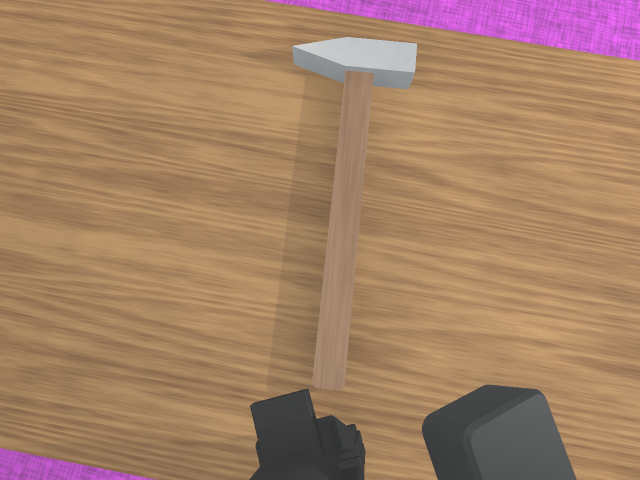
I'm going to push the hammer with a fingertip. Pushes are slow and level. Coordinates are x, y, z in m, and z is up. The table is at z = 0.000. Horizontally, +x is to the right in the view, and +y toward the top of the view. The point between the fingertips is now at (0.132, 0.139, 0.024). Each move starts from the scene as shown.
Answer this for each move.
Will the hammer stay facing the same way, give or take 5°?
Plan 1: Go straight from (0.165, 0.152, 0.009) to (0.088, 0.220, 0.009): No
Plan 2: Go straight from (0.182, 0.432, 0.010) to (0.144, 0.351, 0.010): Yes
